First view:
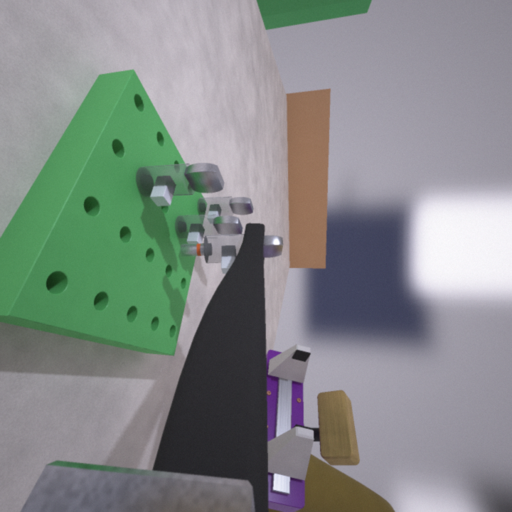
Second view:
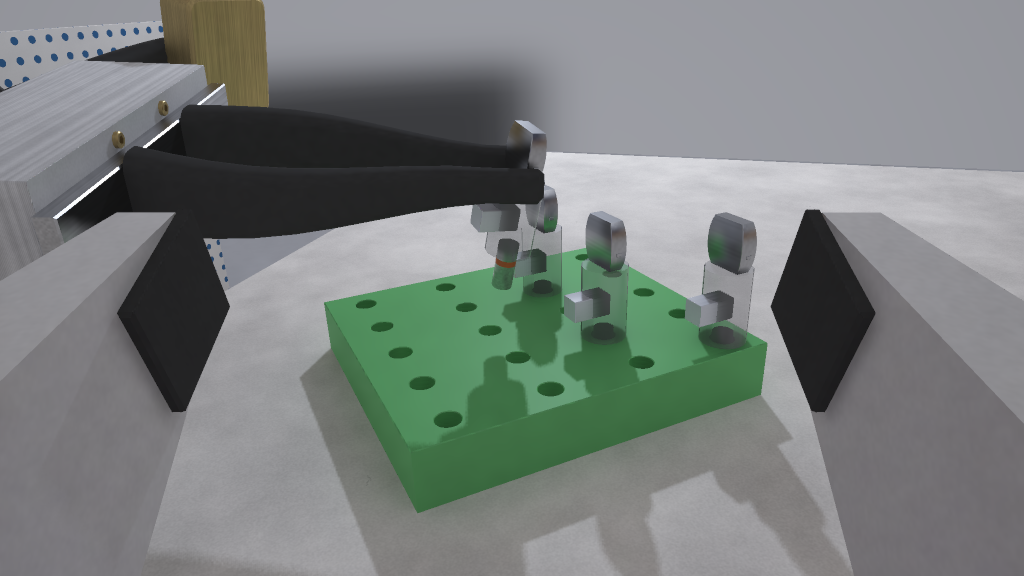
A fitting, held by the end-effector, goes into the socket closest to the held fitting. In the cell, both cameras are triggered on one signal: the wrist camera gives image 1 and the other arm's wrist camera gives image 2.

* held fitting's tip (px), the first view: [182, 250]
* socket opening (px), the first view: [150, 255]
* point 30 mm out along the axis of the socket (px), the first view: [197, 255]
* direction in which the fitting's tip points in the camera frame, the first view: [-1.00, 0.04, -0.01]
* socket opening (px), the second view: [490, 330]
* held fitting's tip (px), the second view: [501, 285]
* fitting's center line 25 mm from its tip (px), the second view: [512, 223]
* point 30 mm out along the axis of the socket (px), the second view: [486, 256]
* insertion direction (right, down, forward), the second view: [0.03, 0.92, 0.40]
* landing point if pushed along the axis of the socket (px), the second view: [503, 329]
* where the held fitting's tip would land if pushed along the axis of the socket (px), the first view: [154, 250]

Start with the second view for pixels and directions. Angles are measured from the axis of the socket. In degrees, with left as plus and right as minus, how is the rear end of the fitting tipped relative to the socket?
-11°

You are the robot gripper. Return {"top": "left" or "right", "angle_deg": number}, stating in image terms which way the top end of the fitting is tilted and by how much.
{"top": "right", "angle_deg": 11}

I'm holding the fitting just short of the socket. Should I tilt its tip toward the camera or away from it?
Toward the camera.

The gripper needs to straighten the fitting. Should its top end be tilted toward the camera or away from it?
away

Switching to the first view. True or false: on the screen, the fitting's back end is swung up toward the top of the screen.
True

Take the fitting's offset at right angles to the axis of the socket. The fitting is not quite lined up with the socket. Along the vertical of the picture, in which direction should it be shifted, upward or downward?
Downward

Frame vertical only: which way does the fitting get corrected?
Toward the bottom
